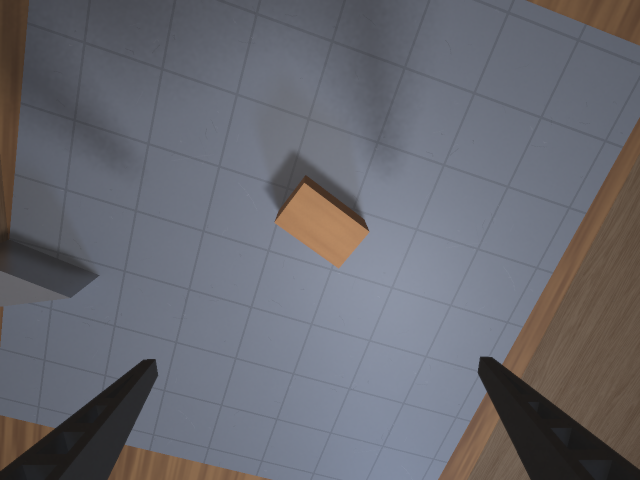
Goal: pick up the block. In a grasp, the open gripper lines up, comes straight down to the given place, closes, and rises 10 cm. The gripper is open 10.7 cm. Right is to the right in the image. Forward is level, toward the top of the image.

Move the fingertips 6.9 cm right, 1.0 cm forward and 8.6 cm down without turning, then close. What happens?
A finger hits the block on the way in.

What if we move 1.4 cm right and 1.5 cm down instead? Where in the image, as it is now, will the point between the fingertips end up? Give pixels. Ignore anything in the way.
[355, 340]

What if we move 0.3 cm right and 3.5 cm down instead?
[325, 314]

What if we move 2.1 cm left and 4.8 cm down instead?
[271, 299]

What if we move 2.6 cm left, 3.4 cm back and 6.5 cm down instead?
[267, 343]
